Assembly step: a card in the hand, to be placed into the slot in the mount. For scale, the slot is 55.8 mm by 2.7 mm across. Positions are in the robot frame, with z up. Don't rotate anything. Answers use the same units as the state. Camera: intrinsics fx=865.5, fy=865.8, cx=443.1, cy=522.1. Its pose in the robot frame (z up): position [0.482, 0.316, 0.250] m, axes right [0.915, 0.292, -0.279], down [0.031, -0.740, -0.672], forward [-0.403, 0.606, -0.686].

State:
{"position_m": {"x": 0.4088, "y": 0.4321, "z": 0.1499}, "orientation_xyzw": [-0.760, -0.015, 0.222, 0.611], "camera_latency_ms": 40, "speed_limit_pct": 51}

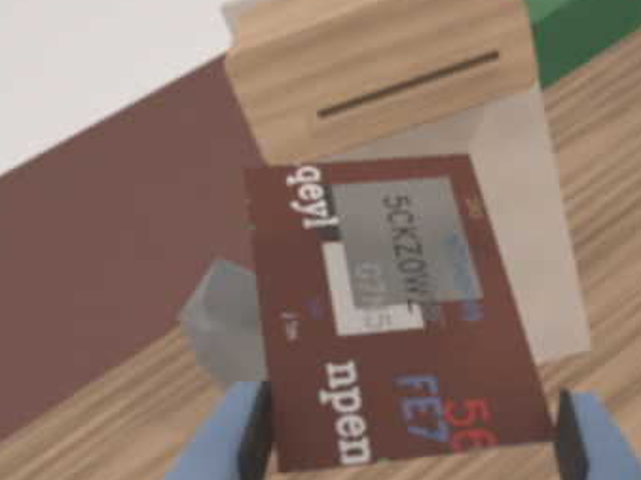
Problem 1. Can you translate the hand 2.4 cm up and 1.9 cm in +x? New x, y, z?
{"x": 0.4278, "y": 0.4321, "z": 0.1739}
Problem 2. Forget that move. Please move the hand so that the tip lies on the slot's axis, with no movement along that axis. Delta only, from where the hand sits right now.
{"x": 0.0119, "y": 0.0049, "z": -0.0067}
